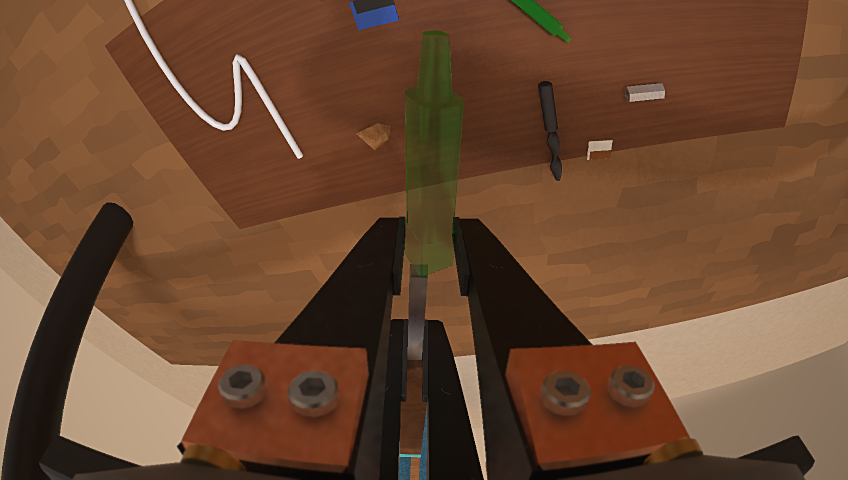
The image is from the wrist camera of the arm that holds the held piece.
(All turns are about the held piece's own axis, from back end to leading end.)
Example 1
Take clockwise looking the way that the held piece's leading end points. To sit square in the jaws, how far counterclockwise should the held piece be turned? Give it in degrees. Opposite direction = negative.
-28

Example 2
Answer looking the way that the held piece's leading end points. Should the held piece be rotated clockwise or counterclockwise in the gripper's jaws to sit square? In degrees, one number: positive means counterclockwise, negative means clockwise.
-28

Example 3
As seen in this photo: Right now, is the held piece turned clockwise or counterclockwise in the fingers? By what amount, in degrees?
28° counterclockwise
